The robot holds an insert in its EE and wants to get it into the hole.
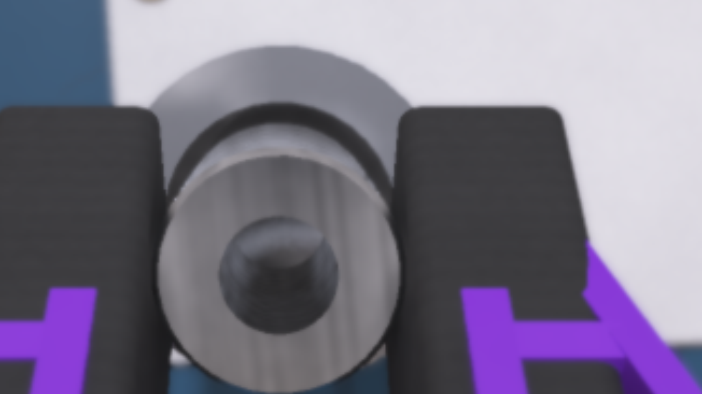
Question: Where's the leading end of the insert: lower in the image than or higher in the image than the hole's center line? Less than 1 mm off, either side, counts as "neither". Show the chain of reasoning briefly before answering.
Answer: Tip at x=278, y=222, hole at x=279, y=219
Gap along the axis ≈ 0.7 mm
Pushed straight in, it lands at x=279, y=221
Its miss has a component of 1.9 px down in the image
Scale that way ≈ 13.26 px/mm
Offset = 1.9 / 13.26 = 0.1 mm
Answer: neither
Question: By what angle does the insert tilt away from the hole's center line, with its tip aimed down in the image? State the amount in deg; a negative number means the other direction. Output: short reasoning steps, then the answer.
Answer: Tip at x=278, y=222
20 mm back along its center line: x=278, y=267
If it were straight, that would be at x=255, y=260
The difference has a component of 6.1 px down in the image
At about 16.54 px/mm, that's 6.1 / 16.54 = 0.4 mm
Its back end leans asin(0.4 / 20) = 1° that way, so its tip points up in the image
Answer: -1
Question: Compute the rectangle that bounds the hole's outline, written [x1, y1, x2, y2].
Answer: [164, 102, 396, 334]
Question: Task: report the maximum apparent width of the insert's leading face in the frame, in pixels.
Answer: 198
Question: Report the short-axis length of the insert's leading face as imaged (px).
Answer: 195
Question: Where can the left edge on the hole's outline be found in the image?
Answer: x=164, y=219
